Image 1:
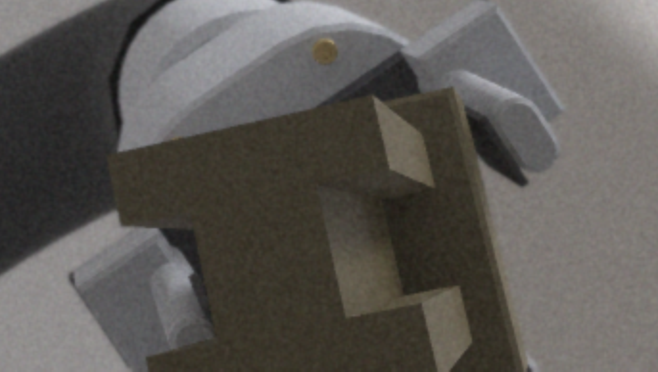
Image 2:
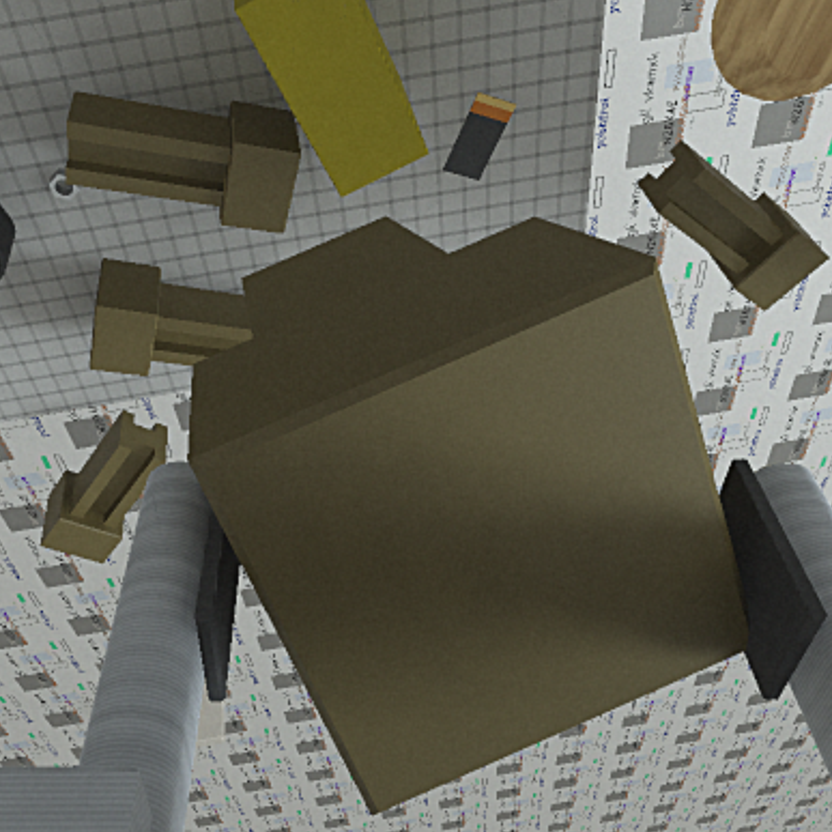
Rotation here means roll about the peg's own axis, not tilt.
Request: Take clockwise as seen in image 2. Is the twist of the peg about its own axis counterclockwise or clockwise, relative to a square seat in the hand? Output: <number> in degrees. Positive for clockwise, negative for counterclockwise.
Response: -22
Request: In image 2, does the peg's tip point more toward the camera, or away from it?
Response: Away
